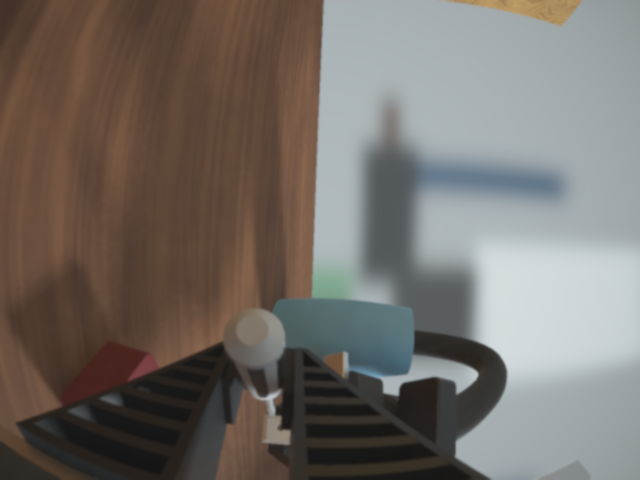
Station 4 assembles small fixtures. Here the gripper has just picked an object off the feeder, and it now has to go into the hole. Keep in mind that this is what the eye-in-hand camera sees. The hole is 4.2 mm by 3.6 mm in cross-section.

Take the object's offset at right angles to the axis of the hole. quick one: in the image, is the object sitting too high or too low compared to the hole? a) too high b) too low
a
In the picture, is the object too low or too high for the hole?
It's too high in the picture.
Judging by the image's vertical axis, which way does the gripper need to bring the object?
Down
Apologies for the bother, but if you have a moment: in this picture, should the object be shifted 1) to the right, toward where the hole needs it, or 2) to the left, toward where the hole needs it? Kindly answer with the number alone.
1
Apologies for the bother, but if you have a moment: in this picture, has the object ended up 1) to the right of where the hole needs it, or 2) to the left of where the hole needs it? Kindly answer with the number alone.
2
